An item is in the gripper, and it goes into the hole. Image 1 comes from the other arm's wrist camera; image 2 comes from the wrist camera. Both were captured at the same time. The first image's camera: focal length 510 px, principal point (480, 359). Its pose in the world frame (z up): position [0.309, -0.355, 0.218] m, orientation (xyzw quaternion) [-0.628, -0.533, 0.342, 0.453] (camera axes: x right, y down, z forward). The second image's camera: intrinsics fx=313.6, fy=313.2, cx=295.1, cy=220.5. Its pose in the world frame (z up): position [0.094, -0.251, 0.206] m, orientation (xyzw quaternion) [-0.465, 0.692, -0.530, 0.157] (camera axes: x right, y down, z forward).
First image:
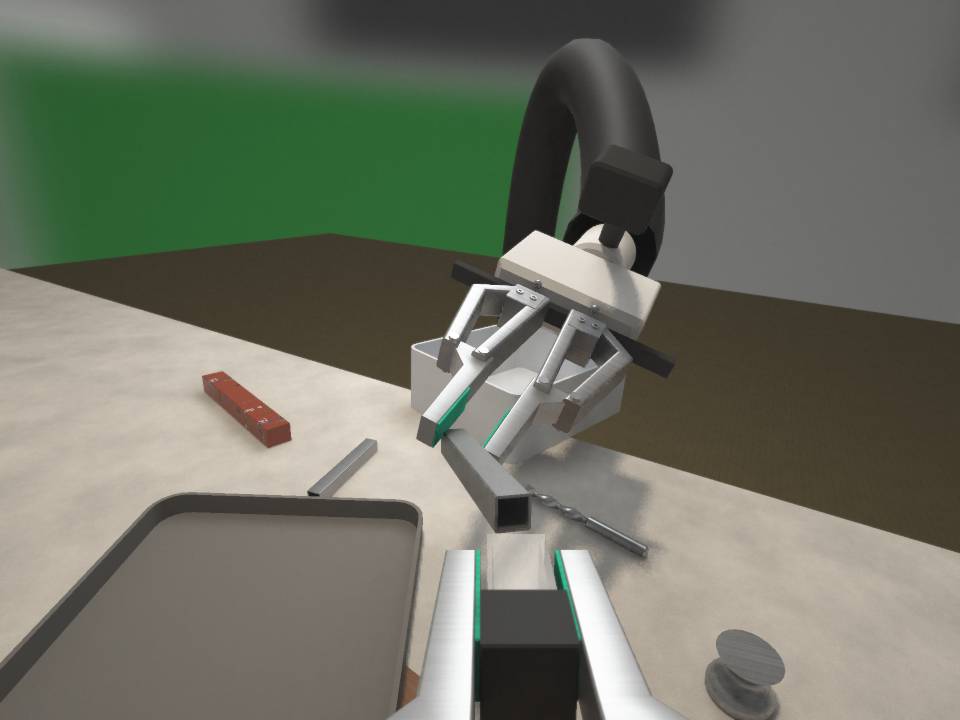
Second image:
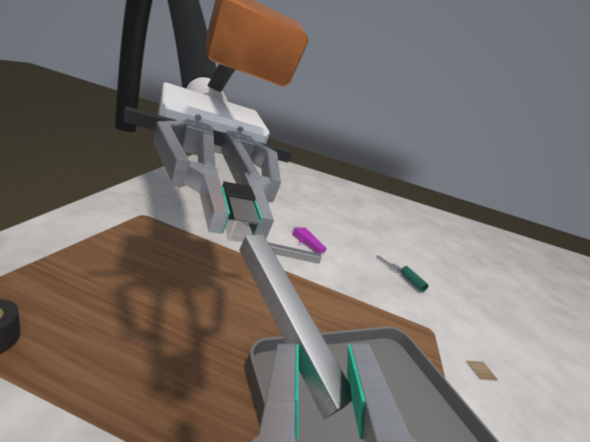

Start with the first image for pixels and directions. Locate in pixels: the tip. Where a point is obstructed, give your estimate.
(513, 513)

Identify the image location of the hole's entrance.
(515, 559)

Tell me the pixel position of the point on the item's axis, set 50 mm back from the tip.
(468, 459)

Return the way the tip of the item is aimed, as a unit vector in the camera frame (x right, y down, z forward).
[0.26, 0.09, -0.96]

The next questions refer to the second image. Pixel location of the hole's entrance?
(244, 231)

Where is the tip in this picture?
(251, 242)

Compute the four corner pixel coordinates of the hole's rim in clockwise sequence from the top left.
(236, 221), (257, 224), (251, 241), (230, 238)

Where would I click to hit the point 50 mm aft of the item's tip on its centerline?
(302, 338)

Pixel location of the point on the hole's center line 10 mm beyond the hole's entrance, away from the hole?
(247, 244)

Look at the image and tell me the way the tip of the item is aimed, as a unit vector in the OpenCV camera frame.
[-0.47, -0.69, 0.55]

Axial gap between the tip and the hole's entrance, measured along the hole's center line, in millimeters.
13.7 mm

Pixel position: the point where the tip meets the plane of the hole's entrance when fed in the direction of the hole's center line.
(246, 225)

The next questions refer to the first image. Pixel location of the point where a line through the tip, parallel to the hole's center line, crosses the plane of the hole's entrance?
(516, 543)

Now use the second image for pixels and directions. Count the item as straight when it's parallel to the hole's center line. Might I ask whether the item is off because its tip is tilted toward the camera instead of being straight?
Yes

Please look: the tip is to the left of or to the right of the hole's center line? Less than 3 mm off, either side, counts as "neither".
neither

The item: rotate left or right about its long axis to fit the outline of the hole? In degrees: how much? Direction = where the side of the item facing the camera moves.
Right, 2°

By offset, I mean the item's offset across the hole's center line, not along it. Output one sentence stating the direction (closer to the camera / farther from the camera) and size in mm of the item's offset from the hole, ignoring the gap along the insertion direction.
The item is 3.8 mm closer to the camera.

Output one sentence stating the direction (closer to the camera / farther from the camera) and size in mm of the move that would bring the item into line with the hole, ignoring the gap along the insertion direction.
Move it 3.8 mm farther from the camera.

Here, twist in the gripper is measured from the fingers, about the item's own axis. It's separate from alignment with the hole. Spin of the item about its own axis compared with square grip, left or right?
Right

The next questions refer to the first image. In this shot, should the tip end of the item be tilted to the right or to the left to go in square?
It should be tilted to the left.

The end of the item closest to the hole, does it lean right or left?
It leans right.

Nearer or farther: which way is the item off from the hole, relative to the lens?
Nearer

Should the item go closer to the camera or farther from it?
Farther
